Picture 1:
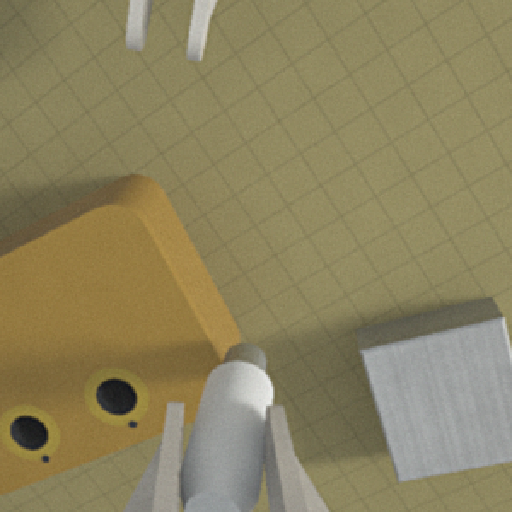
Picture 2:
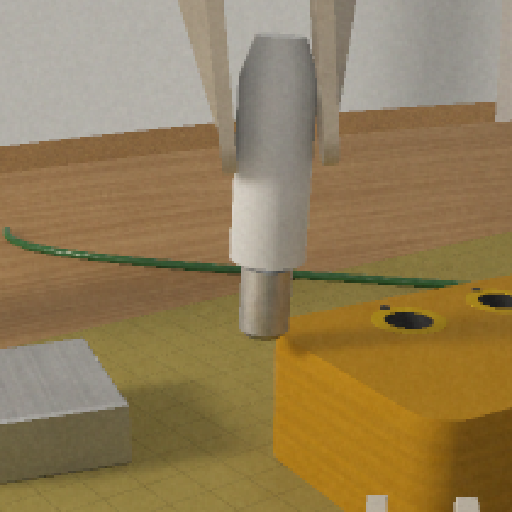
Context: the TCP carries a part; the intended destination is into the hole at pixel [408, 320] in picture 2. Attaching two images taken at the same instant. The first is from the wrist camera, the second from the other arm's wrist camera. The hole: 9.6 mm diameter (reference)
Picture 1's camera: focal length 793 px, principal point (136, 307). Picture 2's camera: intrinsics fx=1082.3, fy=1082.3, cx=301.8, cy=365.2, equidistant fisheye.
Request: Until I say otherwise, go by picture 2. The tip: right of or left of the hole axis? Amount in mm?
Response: 26.6 mm left
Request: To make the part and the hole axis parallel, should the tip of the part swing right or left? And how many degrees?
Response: 2 degrees right
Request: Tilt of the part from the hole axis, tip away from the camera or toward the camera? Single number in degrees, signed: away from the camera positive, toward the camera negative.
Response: 0
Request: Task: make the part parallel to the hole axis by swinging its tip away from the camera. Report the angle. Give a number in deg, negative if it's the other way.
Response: 0
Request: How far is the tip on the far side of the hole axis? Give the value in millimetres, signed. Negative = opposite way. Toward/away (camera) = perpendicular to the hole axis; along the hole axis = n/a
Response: -16.2
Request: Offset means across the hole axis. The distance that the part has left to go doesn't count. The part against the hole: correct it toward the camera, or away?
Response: away
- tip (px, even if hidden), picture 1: (245, 358)
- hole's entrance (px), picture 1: (116, 397)
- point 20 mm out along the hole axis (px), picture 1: (96, 446)
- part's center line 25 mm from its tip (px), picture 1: (232, 420)
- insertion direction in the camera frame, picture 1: [0.18, -0.39, 0.90]
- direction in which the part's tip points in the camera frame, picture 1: [0.22, -0.39, 0.89]
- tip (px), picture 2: (263, 334)
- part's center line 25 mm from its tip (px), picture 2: (271, 196)
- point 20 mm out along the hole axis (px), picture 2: (415, 219)
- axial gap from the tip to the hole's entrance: 2.1 mm
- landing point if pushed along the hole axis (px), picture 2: (263, 345)
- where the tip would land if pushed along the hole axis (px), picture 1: (246, 354)
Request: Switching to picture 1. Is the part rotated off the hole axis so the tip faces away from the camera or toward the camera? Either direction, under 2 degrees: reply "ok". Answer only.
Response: ok
